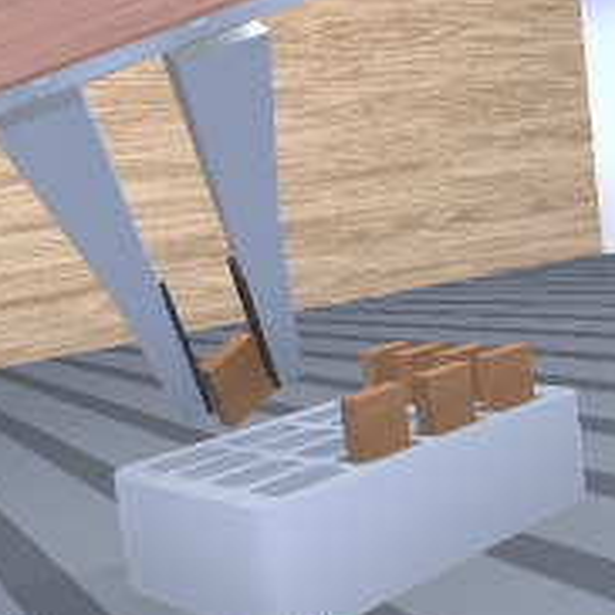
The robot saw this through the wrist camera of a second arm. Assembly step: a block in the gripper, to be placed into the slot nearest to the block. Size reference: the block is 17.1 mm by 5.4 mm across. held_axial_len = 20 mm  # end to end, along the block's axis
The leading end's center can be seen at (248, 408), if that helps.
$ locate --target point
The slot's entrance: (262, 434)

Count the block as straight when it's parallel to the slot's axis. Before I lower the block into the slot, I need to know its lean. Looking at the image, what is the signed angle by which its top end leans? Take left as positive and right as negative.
11°
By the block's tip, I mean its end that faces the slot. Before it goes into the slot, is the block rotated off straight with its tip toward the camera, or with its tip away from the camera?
It's rotated with its tip away from the camera.
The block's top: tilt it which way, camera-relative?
Away from the camera.
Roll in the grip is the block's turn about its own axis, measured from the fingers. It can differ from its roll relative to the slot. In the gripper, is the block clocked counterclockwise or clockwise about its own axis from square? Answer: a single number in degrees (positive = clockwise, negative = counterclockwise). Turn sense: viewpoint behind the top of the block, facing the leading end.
-31
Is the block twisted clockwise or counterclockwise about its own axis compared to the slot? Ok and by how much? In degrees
Clockwise, 1°
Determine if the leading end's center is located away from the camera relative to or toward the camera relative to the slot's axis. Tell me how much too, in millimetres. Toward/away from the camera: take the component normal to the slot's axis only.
Can't tell exactly from this view: somewhere between 13.0 mm toward and 5.0 mm away. A closer look or another angle would help.
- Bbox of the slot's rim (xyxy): [218, 423, 306, 447]
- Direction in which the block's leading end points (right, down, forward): [0.32, 0.79, 0.52]
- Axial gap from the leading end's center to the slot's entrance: 8.0 mm
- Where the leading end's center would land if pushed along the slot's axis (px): (252, 437)
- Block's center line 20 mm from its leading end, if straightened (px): (238, 335)
